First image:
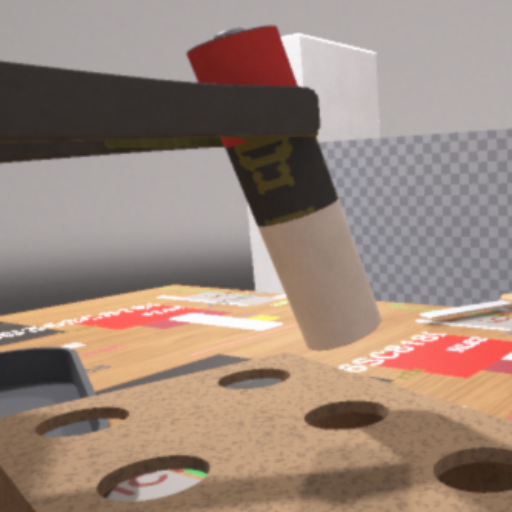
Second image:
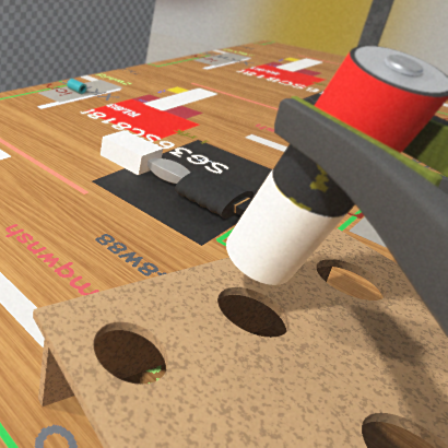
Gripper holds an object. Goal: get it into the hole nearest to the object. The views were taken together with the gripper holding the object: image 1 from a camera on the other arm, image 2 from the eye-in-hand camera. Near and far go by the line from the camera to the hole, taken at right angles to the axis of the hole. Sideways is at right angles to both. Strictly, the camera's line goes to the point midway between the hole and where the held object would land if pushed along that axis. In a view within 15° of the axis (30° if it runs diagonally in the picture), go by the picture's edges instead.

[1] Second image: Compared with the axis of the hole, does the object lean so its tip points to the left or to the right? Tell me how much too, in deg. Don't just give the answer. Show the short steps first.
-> Tip at [258, 256]
50 mm back along its center line: [358, 125]
If it were straight, that would be at [309, 93]
The difference has a component of 54.6 px to the right
At about 5.16 px/mm, that's 54.6 / 5.16 = 10.6 mm
Its rear end leans asin(10.6 / 50) = 12° that way, so its tip points to the left
So: left, 12°
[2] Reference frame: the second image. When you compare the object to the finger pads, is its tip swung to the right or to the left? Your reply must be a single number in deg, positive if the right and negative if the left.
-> -4
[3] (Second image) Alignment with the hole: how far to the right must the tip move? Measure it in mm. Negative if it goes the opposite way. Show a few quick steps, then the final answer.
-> Tip at [258, 256], hole at [252, 310]
Gap along the axis ≈ 18.9 mm
Pushed straight in, it lands at [242, 307]
Its miss has a component of 10.4 px to the left
Scale that way ≈ 3.9 px/mm
Offset = 10.4 / 3.9 = 2.7 mm
So: +2.7
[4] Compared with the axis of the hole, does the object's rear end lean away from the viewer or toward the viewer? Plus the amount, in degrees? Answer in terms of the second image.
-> toward, 12°
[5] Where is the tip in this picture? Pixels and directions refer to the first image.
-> [344, 332]
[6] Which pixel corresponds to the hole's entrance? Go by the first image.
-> [347, 414]
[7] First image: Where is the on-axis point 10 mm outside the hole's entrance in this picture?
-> [344, 373]
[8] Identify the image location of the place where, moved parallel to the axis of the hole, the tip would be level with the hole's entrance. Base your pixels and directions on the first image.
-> [349, 410]
